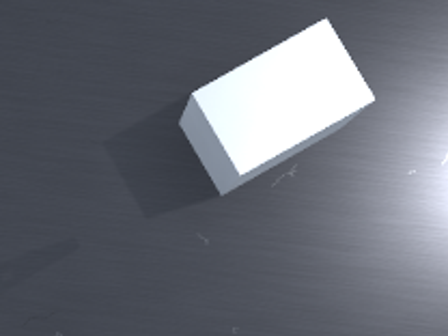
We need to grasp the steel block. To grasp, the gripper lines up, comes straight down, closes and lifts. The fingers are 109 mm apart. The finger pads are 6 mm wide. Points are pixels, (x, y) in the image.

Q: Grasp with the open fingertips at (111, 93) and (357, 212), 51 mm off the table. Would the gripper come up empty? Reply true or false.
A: true
